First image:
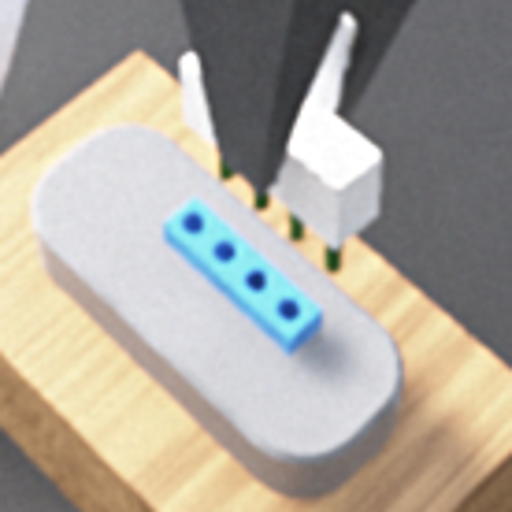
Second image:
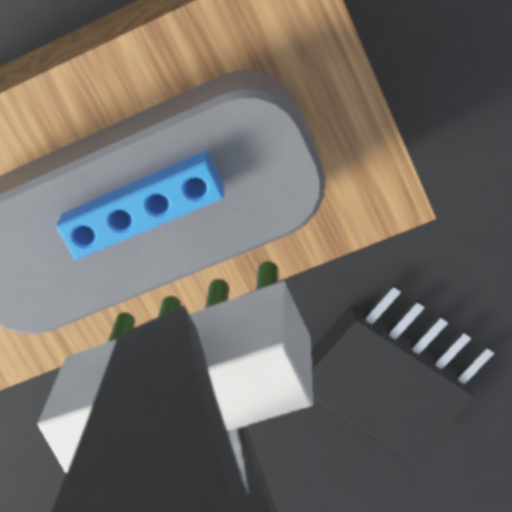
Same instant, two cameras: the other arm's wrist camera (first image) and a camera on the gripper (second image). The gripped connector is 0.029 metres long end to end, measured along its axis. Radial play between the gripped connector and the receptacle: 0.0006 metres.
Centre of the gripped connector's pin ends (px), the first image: [279, 218]
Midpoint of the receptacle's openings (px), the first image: [241, 265]
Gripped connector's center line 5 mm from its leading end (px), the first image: [279, 200]
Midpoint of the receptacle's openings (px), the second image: [138, 212]
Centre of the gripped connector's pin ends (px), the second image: [195, 296]
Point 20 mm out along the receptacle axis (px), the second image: [127, 261]
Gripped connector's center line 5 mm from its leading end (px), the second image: [191, 313]
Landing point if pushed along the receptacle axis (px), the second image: [202, 205]
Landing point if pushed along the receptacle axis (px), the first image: [274, 321]
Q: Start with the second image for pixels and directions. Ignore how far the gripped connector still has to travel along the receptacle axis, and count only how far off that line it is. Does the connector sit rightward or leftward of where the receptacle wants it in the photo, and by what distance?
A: Rightward, 12 mm
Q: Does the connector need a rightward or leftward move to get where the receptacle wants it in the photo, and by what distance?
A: Leftward, 12 mm
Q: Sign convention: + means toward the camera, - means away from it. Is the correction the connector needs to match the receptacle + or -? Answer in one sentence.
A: The correction is -.
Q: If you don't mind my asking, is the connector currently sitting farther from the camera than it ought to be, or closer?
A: closer
